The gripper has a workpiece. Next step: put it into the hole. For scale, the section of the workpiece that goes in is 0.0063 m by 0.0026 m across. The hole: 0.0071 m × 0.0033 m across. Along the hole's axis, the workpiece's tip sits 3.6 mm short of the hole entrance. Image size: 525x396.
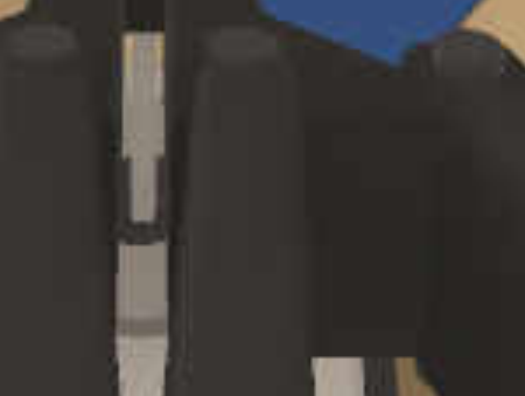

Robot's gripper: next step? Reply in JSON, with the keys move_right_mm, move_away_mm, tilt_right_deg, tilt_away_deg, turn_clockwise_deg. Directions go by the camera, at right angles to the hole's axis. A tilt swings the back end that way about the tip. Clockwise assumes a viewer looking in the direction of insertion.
{"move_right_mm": 0.3, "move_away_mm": 4.9, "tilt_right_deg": -6, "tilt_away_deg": -1, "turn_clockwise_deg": 3}
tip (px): [142, 215]
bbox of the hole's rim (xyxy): [126, 172, 159, 225]
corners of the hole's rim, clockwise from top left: [130, 172], [159, 172], [156, 225], [126, 225]
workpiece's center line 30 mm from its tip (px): [143, 14]
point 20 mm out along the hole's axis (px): [123, 78]
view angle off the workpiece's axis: 39°
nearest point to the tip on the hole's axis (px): [139, 178]
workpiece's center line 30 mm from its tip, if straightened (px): [111, 22]
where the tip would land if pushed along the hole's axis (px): [146, 235]
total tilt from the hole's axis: 6°
